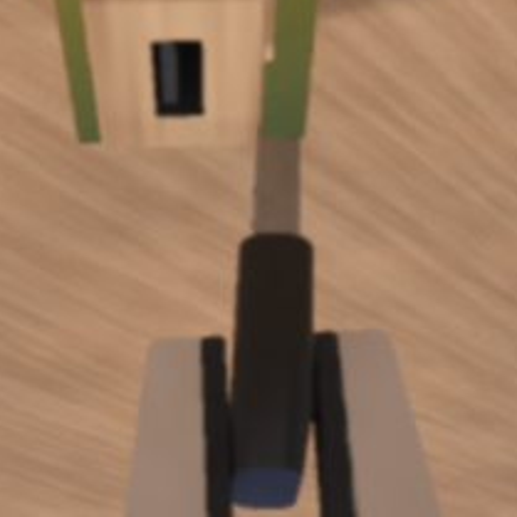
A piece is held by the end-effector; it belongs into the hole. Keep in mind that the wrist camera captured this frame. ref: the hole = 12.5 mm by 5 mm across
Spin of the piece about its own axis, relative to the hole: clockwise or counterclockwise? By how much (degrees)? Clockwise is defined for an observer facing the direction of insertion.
1.0° clockwise
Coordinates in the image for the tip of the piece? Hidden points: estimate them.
[275, 167]
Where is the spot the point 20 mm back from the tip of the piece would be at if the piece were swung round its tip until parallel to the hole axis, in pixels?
[285, 339]
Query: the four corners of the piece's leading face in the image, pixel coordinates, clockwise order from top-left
[256, 134], [301, 136], [293, 197], [252, 196]
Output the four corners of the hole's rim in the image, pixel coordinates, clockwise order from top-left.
[149, 40], [203, 39], [204, 116], [155, 117]
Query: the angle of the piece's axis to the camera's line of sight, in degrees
57.4
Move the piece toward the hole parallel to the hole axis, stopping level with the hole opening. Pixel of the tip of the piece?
[274, 153]
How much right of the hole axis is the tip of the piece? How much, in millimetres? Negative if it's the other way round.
9.5
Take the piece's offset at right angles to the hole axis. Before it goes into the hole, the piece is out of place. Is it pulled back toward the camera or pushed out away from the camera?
Pushed out
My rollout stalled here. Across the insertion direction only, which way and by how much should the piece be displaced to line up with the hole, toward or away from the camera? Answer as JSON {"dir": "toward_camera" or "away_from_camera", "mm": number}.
{"dir": "toward_camera", "mm": 13.7}
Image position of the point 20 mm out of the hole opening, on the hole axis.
[179, 261]
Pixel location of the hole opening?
[178, 80]
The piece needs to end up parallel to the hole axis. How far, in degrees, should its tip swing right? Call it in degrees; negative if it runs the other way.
-4.0
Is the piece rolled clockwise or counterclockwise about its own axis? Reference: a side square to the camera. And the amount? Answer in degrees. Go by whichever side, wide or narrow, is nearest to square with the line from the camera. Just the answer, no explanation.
2.5° clockwise
